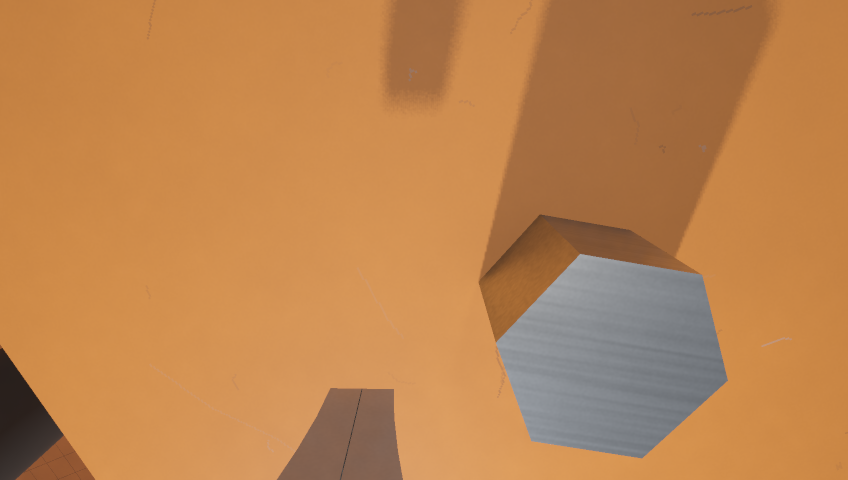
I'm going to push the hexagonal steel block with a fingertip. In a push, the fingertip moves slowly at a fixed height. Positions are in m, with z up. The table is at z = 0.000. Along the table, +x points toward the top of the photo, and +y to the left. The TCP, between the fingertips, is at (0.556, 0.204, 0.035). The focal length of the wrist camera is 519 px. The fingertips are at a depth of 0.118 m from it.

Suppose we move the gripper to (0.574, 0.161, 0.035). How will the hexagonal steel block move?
It slides, and turns clockwise by about 25° (seen from above).

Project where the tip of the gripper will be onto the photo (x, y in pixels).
(559, 324)

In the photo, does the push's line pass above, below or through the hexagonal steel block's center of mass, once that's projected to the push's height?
Above it

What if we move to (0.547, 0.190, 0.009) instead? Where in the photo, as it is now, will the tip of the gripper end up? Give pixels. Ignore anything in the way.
(423, 377)

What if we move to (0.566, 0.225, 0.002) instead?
(299, 301)

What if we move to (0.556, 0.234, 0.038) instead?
(225, 405)
